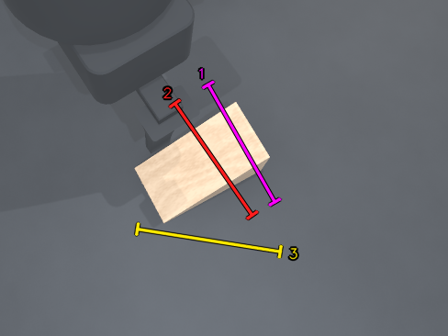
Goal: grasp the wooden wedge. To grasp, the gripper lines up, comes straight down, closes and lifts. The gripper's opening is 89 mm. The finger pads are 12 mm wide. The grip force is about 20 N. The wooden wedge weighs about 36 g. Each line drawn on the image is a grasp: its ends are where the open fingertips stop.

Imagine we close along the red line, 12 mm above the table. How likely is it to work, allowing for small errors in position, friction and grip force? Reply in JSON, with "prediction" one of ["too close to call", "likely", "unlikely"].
{"prediction": "likely"}
